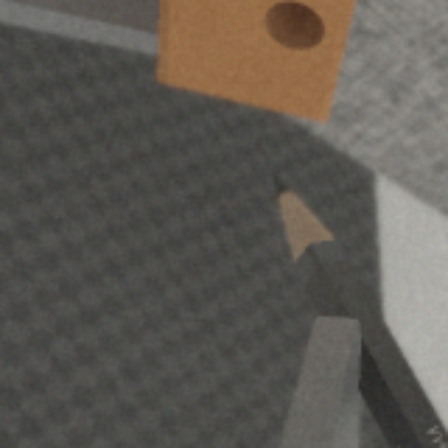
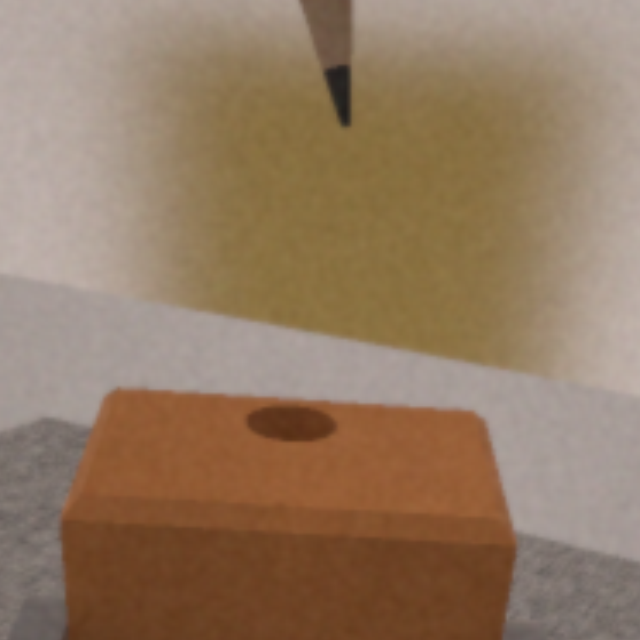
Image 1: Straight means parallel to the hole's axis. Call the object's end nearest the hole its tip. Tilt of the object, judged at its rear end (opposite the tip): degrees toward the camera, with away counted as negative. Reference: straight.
13°
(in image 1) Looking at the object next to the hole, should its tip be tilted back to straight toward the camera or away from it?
Its tip should be tilted back toward the camera.
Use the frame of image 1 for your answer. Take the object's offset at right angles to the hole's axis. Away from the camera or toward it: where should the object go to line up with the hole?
Toward it
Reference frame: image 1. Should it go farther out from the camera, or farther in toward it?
Farther in toward the camera, 3.6 mm.
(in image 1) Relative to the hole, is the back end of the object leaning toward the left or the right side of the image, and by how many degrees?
Toward the right side, 25 degrees
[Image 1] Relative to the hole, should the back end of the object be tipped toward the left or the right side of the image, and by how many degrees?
Toward the left side, 25 degrees
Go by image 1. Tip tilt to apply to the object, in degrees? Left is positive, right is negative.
-25°
